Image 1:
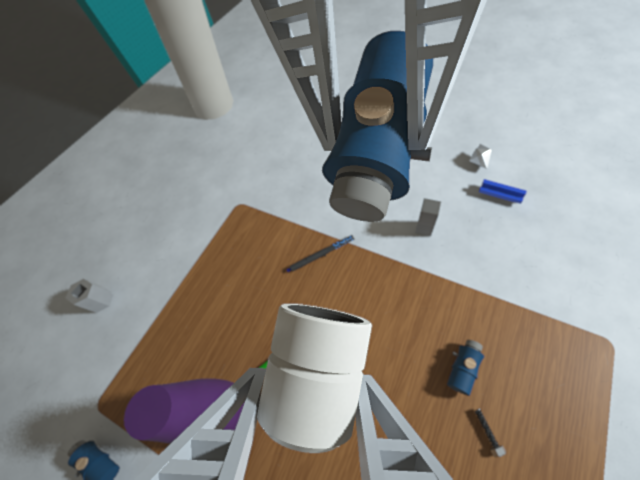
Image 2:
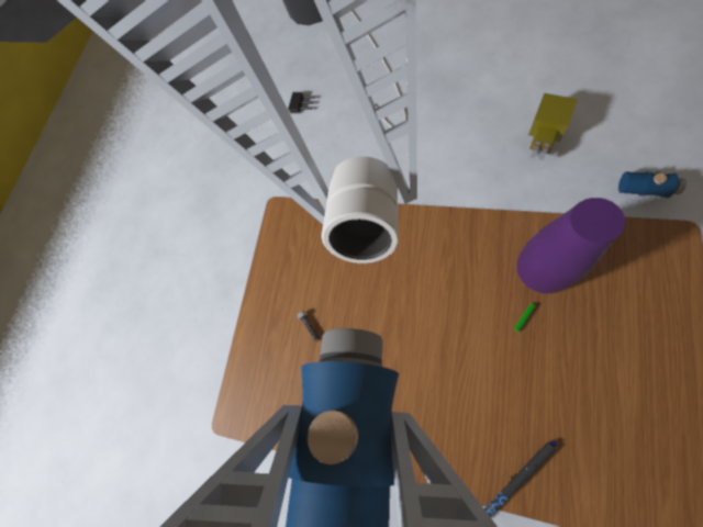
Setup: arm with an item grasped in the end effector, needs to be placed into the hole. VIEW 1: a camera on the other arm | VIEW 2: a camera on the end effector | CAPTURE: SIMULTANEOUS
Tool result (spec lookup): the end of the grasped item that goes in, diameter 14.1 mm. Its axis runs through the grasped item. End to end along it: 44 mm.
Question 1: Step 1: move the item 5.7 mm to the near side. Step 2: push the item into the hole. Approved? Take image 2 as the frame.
Not yet. Swing the item's tail end 10° to the near side, pivoting on its tip. Then make that move, and slide it straight in.
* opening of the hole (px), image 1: [325, 313]
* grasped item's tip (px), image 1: [356, 210]
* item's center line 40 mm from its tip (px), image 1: [393, 75]
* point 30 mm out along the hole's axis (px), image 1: [351, 179]
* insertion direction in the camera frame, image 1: [-0.19, 0.98, -0.10]
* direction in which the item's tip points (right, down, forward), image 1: [-0.27, 0.93, -0.24]
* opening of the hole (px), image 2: [360, 241]
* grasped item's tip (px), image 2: [352, 336]
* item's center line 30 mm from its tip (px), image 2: [340, 488]
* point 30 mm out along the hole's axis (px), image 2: [352, 349]
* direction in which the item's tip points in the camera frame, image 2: [0.07, -0.89, 0.45]
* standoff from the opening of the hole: 24.4 mm
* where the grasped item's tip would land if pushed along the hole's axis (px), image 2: [358, 254]
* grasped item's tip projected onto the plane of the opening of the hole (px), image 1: [337, 312]

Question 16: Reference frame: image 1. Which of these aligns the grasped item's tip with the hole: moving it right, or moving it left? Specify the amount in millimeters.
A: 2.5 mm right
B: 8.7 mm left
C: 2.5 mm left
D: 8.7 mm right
C

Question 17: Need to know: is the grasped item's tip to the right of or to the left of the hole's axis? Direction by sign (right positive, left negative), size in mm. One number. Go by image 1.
2.5
